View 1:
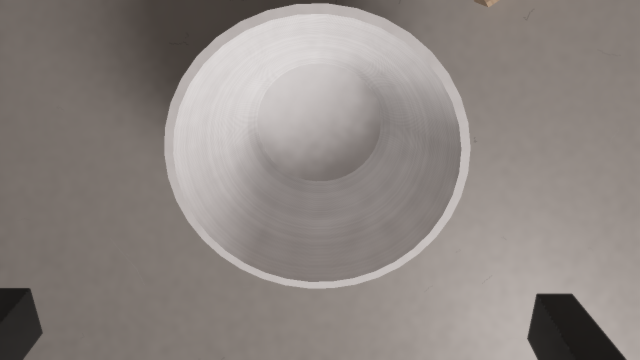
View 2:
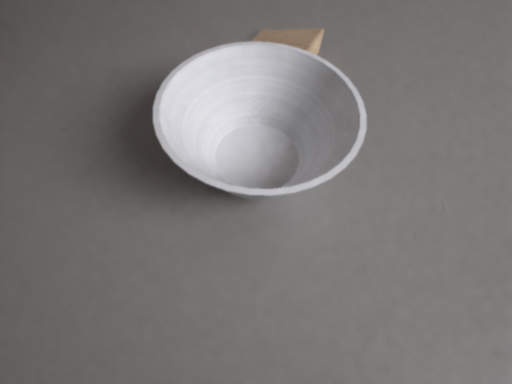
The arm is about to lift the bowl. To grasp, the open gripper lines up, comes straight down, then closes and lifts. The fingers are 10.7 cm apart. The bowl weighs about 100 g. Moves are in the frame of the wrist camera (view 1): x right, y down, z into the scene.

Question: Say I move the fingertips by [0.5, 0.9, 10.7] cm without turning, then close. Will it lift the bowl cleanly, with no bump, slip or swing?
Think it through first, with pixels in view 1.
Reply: Open fingertips: [185, 268] and [439, 270]
Their height above the table: 5.6 cm
Way in: clear.
Between the pads: nothing. They close 0.5 cm short of it.
Answer: No.
